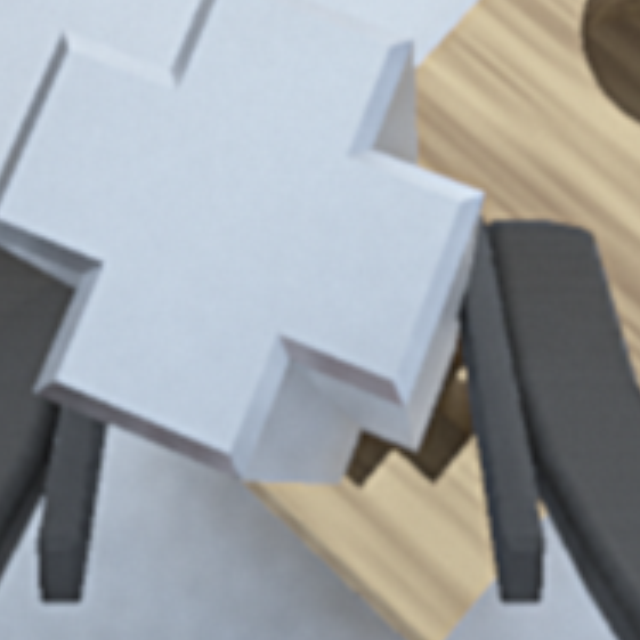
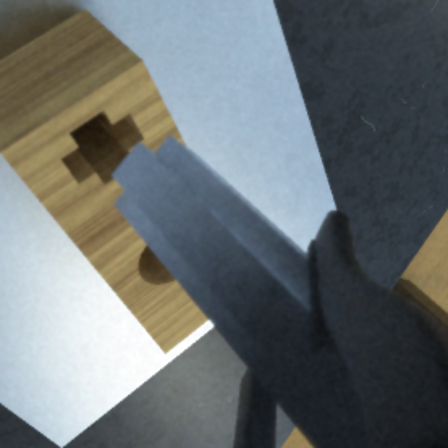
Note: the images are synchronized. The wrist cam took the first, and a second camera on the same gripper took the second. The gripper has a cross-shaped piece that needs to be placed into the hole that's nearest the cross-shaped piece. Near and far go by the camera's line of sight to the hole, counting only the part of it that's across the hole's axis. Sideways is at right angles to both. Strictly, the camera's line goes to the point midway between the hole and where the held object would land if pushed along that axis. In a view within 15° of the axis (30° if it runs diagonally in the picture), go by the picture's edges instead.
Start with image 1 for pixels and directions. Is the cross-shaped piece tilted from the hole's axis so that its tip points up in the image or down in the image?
up
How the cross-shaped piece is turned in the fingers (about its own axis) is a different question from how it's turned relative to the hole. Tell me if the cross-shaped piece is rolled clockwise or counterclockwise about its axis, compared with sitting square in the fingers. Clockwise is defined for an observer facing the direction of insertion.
clockwise
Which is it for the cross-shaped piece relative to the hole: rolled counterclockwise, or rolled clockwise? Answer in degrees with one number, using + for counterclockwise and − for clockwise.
+20
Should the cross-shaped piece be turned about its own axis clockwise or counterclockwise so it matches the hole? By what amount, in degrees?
clockwise, 20 degrees
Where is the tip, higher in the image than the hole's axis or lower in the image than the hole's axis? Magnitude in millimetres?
lower, 1 mm
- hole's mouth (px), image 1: (389, 378)
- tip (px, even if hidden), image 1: (331, 356)
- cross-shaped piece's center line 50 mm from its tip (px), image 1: (294, 305)
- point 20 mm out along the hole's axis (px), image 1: (399, 349)
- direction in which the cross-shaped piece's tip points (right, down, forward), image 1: [0.07, 0.31, 0.95]
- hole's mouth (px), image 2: (104, 148)
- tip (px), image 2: (154, 176)
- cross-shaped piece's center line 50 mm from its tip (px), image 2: (279, 307)
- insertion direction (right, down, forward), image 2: [-0.59, -0.50, 0.63]
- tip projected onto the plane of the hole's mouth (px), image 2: (108, 126)
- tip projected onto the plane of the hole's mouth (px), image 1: (327, 389)
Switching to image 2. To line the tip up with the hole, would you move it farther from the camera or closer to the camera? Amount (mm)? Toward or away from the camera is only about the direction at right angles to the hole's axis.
farther, 4 mm
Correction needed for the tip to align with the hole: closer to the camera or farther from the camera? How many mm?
farther, 4 mm
